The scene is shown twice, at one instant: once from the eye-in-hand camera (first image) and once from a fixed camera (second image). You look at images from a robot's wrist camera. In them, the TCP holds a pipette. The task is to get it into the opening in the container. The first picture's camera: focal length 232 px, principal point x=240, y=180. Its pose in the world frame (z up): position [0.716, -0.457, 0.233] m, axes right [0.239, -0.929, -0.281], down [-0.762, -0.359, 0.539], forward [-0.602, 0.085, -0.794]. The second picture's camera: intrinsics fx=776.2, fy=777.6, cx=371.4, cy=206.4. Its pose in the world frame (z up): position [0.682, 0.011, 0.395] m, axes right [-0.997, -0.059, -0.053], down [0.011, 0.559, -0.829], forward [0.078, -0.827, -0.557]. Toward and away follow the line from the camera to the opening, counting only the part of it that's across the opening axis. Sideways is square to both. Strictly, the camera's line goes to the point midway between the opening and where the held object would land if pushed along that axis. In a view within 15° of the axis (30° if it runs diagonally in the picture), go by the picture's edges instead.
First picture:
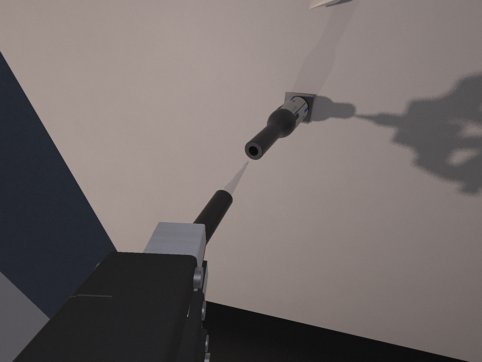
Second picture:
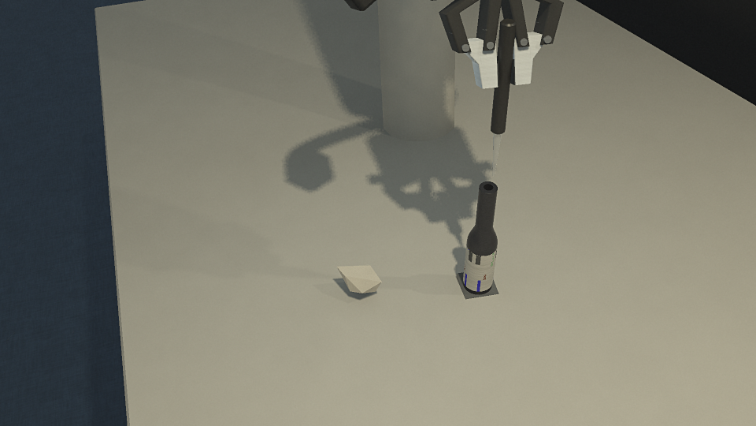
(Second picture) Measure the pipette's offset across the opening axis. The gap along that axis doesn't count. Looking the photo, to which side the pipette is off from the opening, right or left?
Right
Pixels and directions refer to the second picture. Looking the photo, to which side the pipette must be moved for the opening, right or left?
Left
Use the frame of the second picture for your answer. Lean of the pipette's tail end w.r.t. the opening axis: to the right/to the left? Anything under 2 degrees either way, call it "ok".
ok
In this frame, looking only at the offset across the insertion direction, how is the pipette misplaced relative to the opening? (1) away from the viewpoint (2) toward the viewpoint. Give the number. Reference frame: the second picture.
1
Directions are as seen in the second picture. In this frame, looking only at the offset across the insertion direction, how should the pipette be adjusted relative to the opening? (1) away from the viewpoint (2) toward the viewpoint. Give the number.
2
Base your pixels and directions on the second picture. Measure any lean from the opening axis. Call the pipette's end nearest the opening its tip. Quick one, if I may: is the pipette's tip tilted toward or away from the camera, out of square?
Toward
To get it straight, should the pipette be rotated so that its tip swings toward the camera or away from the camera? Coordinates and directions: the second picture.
Away from the camera
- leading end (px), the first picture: x=247, y=161
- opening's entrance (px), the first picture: x=253, y=151
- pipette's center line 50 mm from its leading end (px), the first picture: x=211, y=215
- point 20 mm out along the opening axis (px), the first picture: x=239, y=165
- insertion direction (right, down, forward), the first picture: [0.45, -0.50, 0.74]
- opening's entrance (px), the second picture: x=488, y=187
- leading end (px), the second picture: x=493, y=175
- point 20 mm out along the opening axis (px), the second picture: x=490, y=165
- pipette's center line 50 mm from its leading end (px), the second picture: x=499, y=112
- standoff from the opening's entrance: 9.4 mm
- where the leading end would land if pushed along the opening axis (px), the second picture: x=492, y=185
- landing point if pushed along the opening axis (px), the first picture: x=254, y=155
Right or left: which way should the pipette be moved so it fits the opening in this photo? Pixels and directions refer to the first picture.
left
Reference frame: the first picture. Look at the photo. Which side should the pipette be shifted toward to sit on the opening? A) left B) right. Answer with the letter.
A
